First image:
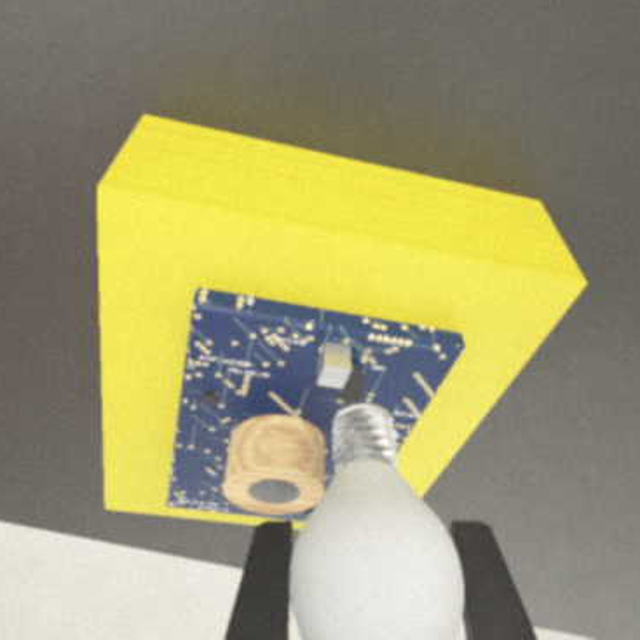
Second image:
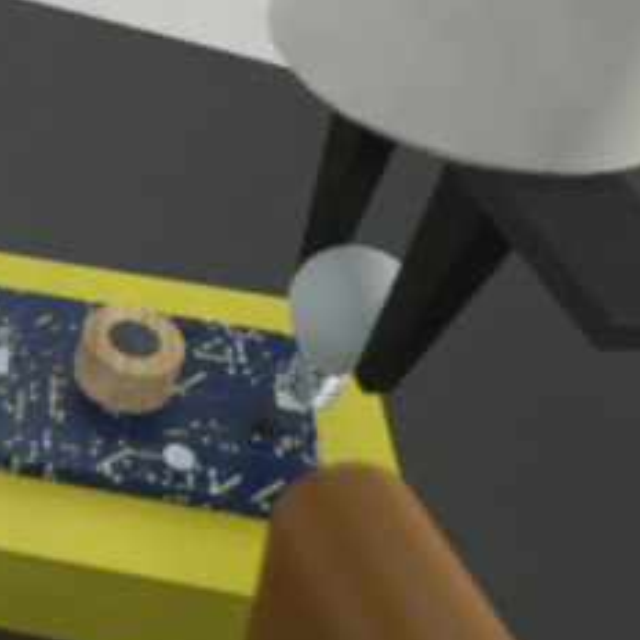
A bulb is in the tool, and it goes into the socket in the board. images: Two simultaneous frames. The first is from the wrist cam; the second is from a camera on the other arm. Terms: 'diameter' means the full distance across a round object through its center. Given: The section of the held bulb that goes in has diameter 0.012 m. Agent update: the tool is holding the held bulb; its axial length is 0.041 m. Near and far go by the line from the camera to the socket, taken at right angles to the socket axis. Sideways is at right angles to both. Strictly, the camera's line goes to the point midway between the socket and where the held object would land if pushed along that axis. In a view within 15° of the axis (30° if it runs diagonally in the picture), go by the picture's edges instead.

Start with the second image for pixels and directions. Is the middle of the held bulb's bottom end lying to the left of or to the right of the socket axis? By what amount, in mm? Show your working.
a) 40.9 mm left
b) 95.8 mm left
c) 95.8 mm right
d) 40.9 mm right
Leading end at (308, 391), socket at (134, 338)
Gap along the axis ≈ 2.7 mm
Pushed straight in, it lands at (305, 398)
Its miss has a component of 181.3 px to the right
Scale that way ≈ 4.43 px/mm
Offset = 181.3 / 4.43 = 40.9 mm
=> d
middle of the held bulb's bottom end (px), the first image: (362, 420)
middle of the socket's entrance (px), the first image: (273, 491)
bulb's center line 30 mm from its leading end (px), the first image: (376, 598)
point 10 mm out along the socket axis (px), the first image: (270, 536)
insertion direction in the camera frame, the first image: [0.00, -0.61, 0.79]
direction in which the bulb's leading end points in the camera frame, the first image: [-0.02, -0.58, 0.82]
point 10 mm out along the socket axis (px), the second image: (143, 309)
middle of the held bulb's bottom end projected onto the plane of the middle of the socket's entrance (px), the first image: (361, 408)
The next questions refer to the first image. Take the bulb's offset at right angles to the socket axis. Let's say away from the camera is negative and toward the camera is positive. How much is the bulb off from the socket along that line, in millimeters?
+36.2 mm
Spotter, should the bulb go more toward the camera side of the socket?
No
